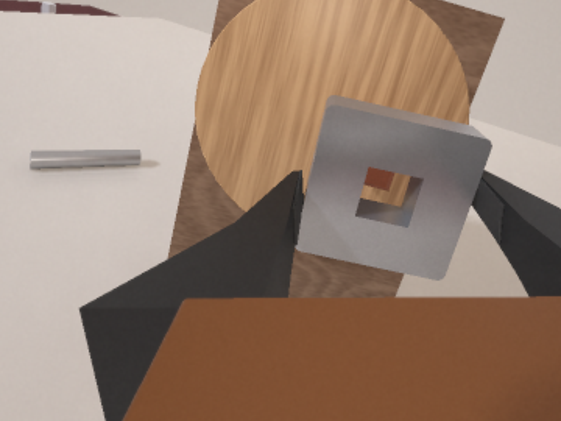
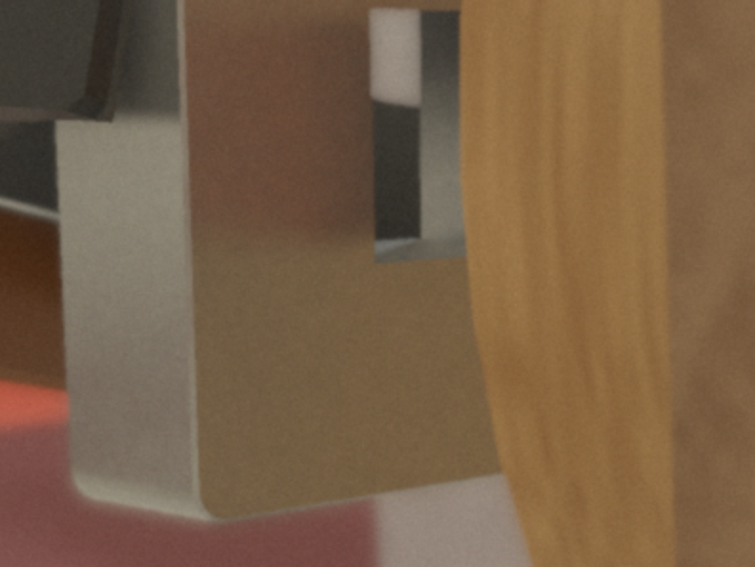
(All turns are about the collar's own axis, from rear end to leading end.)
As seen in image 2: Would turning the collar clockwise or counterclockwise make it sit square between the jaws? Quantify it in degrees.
15° clockwise
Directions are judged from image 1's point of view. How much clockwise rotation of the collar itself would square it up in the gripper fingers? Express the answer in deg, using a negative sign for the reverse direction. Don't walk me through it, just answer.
-15
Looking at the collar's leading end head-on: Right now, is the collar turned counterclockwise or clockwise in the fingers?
Counterclockwise
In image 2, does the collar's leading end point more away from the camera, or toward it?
Toward
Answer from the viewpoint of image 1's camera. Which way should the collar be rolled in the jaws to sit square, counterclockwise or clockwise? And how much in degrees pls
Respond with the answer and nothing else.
15° counterclockwise
